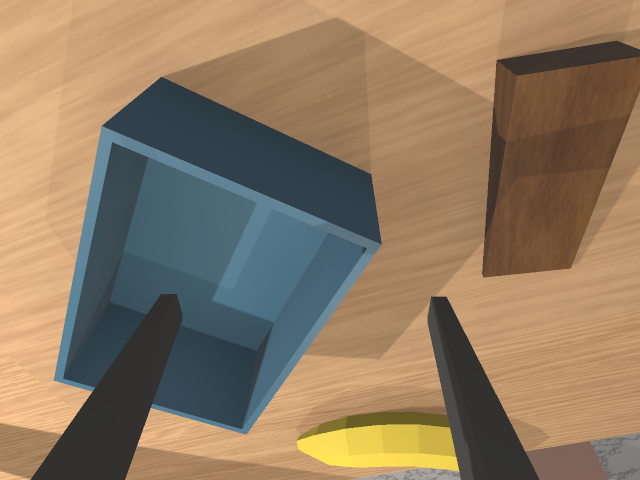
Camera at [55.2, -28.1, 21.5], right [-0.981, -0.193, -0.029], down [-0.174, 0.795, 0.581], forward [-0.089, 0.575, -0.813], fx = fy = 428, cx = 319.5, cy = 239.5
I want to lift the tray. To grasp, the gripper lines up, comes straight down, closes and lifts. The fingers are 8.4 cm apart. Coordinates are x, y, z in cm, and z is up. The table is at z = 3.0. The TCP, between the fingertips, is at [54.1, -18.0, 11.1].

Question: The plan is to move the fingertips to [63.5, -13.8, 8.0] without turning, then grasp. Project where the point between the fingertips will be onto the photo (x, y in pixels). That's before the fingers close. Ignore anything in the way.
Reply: [78, 289]

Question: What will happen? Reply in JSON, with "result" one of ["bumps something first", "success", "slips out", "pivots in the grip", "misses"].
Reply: {"result": "success"}
